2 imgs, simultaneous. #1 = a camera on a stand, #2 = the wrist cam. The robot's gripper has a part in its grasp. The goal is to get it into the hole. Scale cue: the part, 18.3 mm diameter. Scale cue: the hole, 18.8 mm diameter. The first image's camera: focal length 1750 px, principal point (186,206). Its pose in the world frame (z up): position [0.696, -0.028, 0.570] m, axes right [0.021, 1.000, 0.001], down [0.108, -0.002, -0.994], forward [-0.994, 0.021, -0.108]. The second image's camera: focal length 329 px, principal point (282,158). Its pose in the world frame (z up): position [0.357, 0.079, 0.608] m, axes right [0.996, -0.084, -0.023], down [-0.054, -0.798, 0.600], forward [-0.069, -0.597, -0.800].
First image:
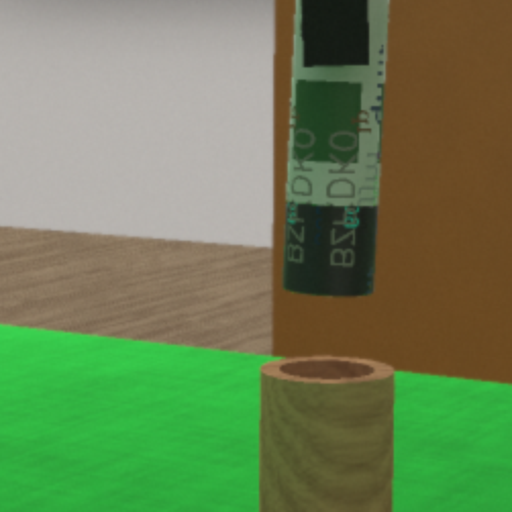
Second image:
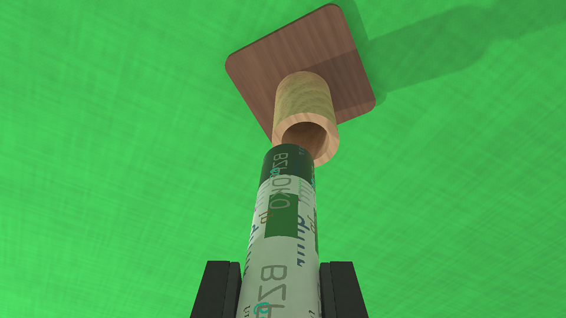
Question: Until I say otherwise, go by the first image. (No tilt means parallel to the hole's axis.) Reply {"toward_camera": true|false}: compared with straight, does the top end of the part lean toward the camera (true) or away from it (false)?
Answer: {"toward_camera": false}
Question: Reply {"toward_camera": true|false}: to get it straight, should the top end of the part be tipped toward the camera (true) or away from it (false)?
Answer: {"toward_camera": true}
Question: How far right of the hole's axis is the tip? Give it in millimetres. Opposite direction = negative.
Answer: 0
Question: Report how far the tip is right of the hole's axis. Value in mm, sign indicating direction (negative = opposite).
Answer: 0
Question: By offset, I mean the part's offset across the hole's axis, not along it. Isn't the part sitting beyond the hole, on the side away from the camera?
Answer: Yes
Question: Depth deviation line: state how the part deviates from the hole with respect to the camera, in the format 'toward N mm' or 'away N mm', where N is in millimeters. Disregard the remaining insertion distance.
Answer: away 7 mm
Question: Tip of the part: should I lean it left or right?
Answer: Right.
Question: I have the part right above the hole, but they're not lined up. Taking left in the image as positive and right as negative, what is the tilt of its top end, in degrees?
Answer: -2°
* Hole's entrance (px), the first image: (326,369)
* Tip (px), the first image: (327,291)
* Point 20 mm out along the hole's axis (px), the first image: (327,268)
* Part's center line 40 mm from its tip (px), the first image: (337,90)
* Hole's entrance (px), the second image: (305,142)
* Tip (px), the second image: (288,164)
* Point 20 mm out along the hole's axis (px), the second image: (307,174)
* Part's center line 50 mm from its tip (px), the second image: (280,289)
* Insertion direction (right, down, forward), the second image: [0.02, -0.60, 0.80]
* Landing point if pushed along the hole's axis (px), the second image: (288,141)
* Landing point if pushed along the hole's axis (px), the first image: (327,362)
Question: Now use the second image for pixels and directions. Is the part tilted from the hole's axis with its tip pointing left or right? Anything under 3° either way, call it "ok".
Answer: ok
